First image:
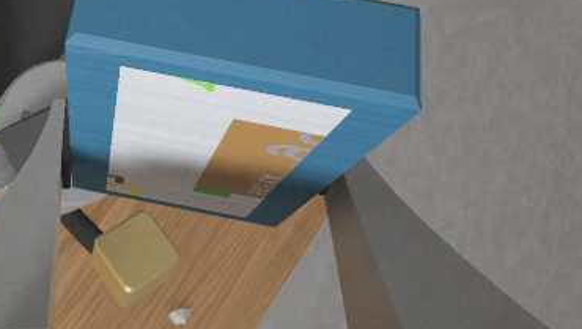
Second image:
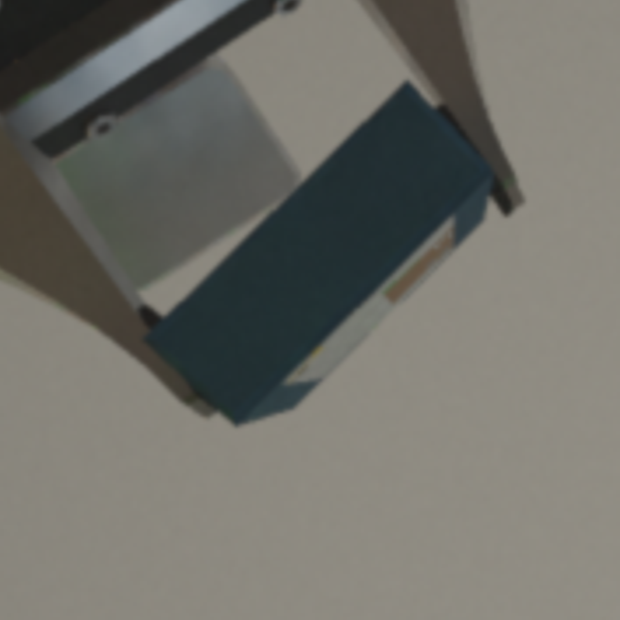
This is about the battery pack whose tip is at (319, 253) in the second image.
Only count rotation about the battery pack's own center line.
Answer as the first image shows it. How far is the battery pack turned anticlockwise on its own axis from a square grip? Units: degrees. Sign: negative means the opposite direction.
-10
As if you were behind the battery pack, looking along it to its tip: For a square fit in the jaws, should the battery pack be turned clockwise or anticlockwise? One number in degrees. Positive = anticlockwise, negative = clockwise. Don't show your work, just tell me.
+10
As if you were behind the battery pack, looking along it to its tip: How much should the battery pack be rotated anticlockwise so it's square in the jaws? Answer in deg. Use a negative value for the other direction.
+10
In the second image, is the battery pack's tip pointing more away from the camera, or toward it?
Toward
